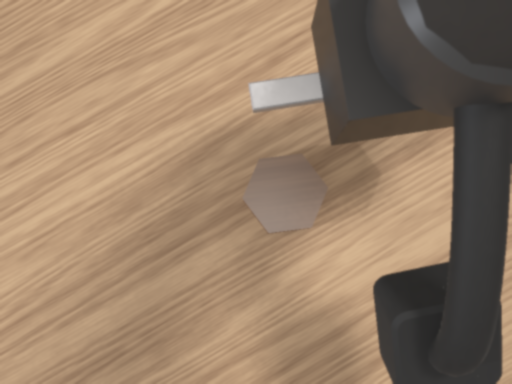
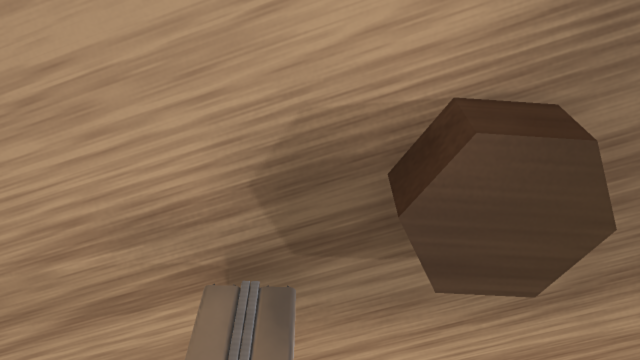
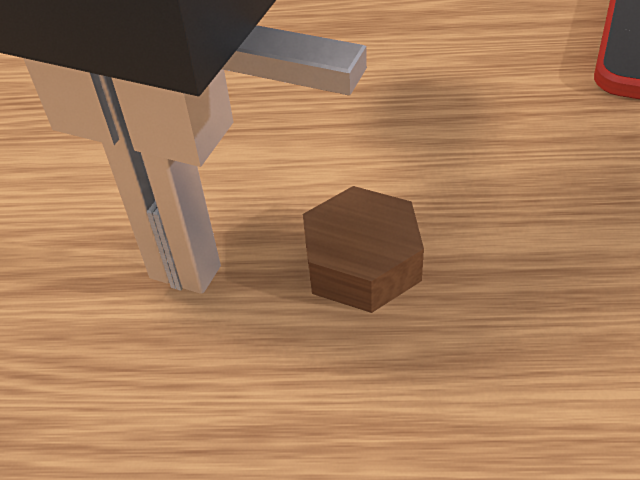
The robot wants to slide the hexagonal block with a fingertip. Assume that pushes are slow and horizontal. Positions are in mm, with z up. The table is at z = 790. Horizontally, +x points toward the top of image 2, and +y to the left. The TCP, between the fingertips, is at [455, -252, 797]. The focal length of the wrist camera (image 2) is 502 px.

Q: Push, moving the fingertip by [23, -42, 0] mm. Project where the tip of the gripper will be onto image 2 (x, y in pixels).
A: [472, 207]

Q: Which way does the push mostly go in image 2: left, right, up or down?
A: right

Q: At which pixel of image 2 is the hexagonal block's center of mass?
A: [495, 200]

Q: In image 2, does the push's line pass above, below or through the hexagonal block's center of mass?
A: Through it

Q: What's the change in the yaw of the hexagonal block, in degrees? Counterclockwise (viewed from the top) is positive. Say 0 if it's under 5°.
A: 0

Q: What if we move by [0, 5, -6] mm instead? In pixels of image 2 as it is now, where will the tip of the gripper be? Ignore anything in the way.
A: [233, 280]
